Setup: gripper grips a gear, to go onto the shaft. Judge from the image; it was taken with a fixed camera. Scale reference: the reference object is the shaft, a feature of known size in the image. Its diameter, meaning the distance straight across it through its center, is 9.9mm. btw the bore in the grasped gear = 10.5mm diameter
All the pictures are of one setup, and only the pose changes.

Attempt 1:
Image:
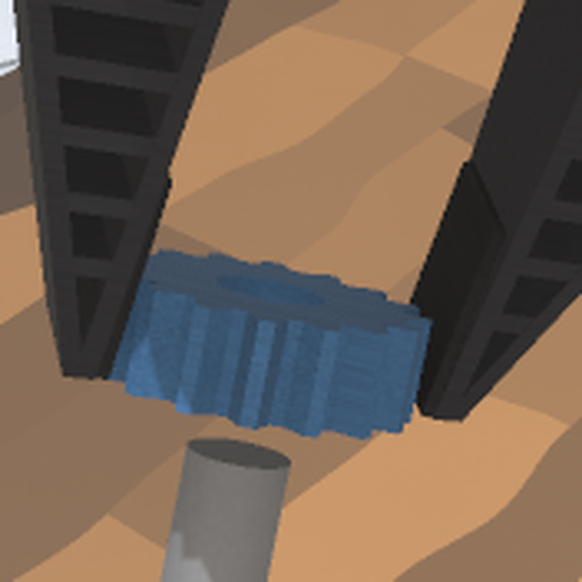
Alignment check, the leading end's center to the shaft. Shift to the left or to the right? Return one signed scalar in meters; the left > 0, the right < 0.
0.0000

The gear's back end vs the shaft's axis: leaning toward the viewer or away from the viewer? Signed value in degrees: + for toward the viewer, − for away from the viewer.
0

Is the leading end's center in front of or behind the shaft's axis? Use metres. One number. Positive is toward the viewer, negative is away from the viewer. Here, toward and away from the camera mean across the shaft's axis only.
0.0000
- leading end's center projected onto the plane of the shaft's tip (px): (239, 453)

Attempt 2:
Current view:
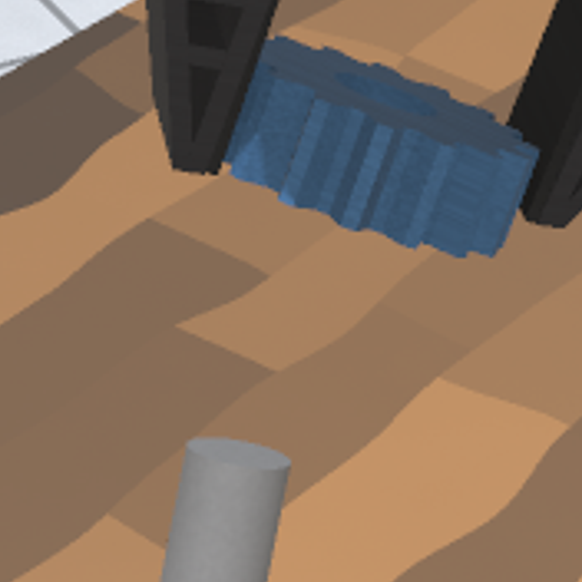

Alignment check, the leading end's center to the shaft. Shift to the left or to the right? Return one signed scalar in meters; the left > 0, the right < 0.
+0.0053

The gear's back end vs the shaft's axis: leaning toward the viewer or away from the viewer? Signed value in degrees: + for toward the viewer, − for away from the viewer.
+4

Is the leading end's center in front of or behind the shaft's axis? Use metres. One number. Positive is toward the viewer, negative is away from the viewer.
-0.0010
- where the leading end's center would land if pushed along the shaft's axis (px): (295, 461)

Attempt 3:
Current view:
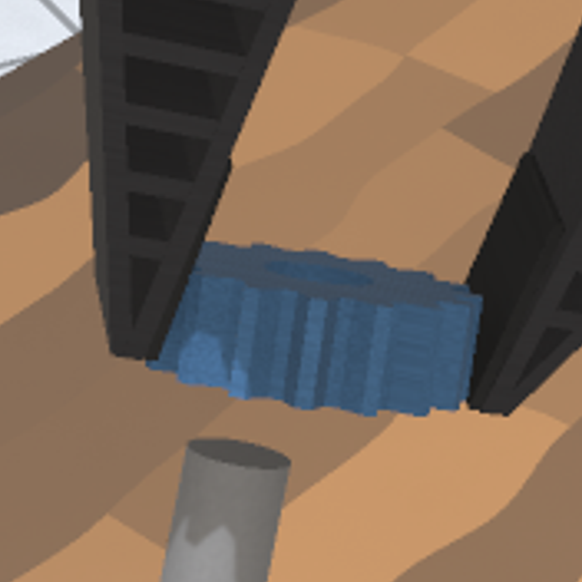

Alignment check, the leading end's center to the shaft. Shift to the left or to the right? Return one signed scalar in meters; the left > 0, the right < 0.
+0.0045

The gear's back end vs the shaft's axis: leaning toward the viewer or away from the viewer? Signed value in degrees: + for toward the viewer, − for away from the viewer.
-1

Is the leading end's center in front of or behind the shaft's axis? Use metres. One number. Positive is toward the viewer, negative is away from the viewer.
+0.0038
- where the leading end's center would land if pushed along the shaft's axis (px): (284, 471)

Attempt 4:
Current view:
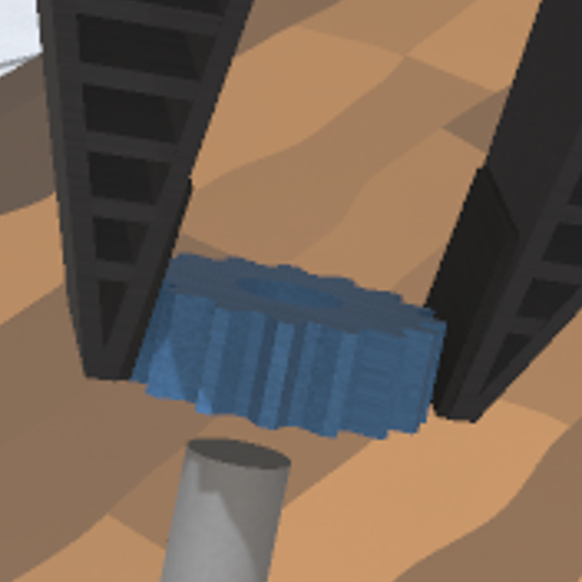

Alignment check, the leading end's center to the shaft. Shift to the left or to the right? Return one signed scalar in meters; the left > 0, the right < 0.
+0.0017

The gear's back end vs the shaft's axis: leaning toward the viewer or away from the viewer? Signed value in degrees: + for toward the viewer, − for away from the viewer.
0

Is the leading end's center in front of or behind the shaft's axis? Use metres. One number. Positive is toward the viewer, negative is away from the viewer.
-0.0044
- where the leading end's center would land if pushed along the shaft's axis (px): (258, 445)

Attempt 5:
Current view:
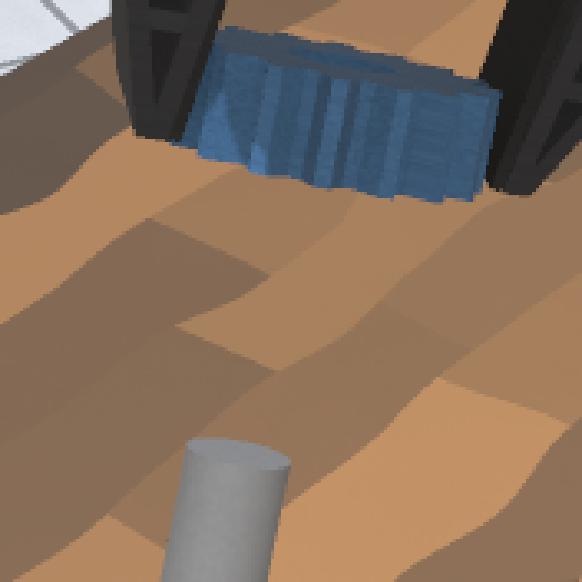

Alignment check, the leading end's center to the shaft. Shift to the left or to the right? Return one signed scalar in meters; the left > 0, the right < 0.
+0.0023

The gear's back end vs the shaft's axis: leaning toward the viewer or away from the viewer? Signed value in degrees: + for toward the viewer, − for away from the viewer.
+1

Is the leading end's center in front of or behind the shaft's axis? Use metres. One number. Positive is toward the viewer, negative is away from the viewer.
-0.0031
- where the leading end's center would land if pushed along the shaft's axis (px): (264, 449)
